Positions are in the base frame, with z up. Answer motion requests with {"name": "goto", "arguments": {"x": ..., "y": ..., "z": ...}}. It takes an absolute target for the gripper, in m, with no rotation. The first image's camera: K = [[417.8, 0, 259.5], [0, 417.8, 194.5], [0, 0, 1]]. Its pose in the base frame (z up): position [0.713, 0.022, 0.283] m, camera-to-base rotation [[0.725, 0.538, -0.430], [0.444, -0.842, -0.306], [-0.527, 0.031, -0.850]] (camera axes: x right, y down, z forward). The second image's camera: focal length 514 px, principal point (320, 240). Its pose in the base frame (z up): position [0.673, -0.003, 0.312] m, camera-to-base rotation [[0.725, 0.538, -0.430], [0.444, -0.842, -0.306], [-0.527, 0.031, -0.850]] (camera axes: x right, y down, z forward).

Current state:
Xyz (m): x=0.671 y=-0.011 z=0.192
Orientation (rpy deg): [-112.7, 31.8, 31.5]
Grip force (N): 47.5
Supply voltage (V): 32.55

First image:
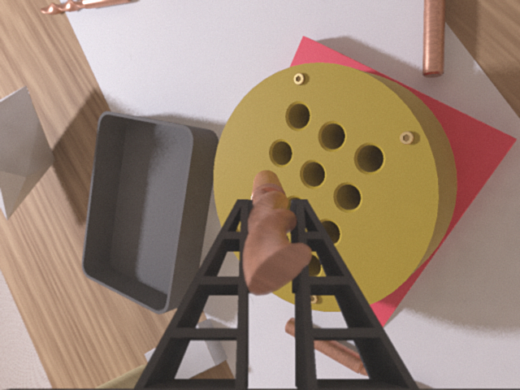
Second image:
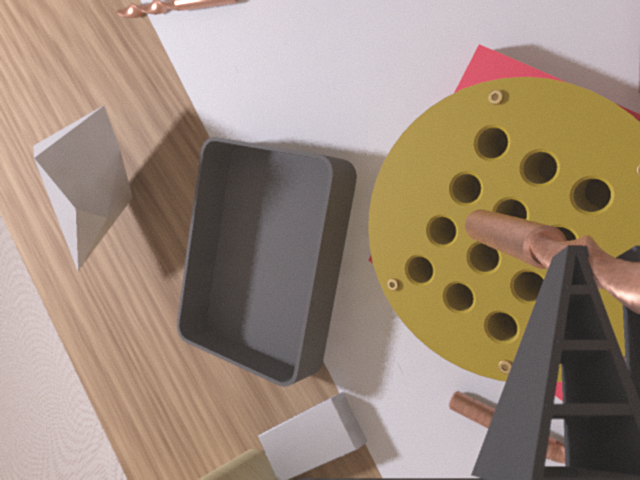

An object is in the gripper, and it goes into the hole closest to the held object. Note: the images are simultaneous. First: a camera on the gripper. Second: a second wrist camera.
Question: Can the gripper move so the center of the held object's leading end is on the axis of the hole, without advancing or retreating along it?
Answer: {"name": "goto", "arguments": {"x": 0.670, "y": -0.012, "z": 0.192}}
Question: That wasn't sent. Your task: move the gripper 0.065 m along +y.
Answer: {"name": "goto", "arguments": {"x": 0.671, "y": 0.054, "z": 0.192}}
